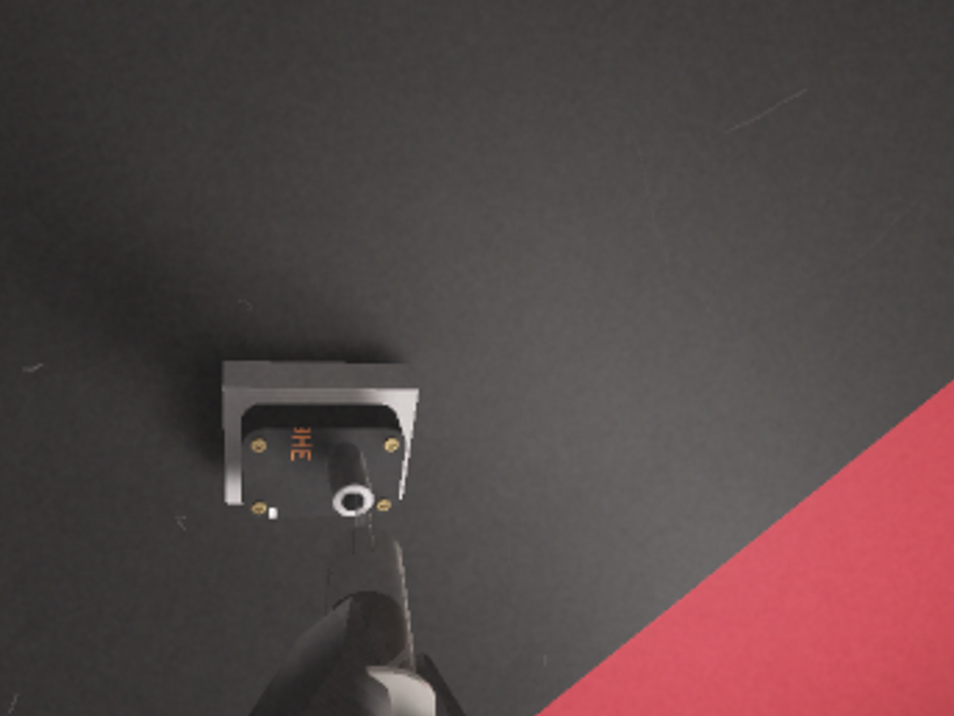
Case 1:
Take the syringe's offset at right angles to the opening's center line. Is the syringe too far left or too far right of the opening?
right

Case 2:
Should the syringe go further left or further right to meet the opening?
left

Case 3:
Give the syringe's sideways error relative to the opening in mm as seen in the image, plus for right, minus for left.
+1.9 mm

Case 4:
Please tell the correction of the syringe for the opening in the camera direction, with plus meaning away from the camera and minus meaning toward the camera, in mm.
-1.9 mm

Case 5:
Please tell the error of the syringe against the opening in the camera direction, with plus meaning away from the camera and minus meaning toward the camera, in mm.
+1.9 mm

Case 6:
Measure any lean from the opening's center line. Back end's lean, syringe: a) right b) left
b

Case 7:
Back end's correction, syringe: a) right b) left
a

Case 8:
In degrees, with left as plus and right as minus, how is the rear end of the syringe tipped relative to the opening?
+5°

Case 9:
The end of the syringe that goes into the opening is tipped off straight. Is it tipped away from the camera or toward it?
away
